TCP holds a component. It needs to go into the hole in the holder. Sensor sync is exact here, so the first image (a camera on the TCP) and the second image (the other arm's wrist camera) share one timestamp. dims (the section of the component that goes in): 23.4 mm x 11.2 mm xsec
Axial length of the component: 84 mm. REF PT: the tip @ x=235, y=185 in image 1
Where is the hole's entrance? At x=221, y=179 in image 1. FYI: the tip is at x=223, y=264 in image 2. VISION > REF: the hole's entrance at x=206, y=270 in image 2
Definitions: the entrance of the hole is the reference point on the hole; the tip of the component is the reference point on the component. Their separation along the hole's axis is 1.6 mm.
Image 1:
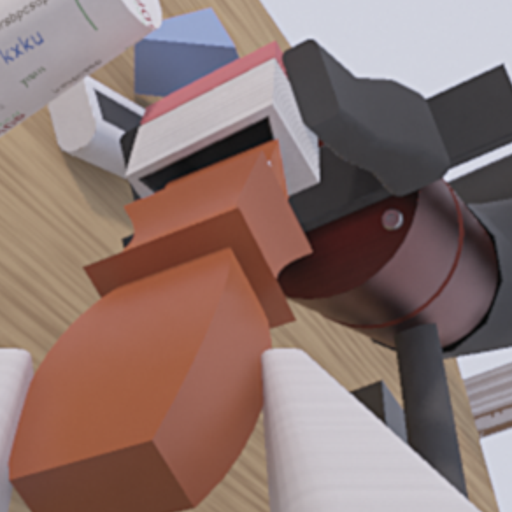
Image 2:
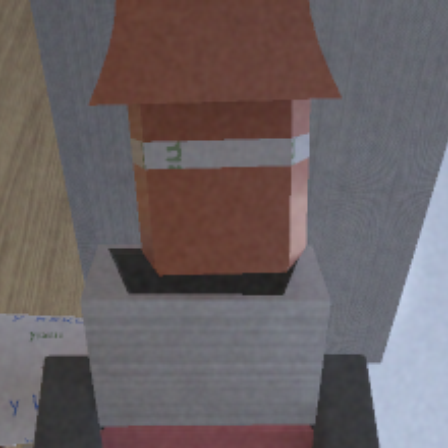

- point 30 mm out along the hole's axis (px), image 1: x=209, y=274
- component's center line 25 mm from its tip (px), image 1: x=209, y=245
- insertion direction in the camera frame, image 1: [0.09, -0.59, 0.80]
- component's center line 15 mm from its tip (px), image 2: x=218, y=138
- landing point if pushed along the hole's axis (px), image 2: x=223, y=275
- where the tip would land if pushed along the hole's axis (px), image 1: x=236, y=180

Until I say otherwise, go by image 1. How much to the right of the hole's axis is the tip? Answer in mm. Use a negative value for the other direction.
3

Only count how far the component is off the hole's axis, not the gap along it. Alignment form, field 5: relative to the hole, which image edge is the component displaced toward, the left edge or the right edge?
Right edge

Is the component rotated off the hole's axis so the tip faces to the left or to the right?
right

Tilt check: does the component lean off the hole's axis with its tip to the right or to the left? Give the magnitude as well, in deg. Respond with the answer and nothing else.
8° right

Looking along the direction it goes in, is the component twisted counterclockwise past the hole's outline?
No.

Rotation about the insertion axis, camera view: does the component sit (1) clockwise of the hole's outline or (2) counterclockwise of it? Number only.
1

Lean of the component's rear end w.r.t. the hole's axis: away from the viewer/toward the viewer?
toward

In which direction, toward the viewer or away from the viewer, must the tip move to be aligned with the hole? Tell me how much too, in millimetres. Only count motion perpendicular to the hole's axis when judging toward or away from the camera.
0 mm

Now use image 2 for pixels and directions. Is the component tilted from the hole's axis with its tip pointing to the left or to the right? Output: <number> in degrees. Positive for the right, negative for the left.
2
